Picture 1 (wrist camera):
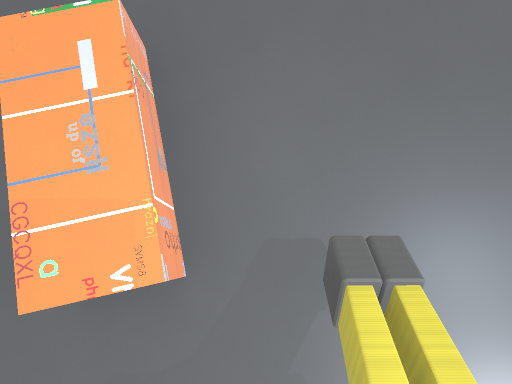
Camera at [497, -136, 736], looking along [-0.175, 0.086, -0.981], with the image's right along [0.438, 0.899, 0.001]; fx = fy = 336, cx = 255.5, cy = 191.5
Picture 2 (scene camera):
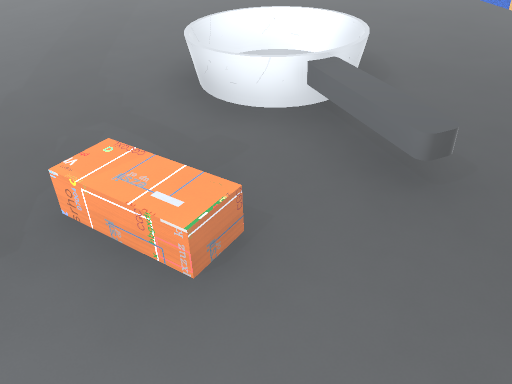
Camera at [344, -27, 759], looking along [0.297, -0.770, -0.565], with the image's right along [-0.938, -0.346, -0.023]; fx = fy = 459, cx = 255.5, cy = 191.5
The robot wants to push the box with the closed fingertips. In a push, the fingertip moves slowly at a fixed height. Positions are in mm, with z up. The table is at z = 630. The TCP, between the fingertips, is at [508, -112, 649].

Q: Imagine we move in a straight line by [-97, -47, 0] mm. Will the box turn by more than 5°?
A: Yes.
